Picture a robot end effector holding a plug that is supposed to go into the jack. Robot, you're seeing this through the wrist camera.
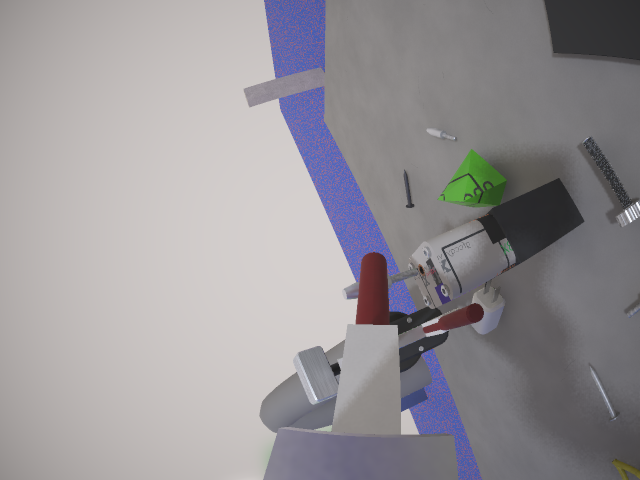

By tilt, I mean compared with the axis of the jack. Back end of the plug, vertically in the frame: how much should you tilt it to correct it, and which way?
4°, down

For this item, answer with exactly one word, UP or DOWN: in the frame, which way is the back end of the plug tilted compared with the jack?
UP

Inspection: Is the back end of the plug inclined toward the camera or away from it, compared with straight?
The back end is inclined 11° toward the camera.

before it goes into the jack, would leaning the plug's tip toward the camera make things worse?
no
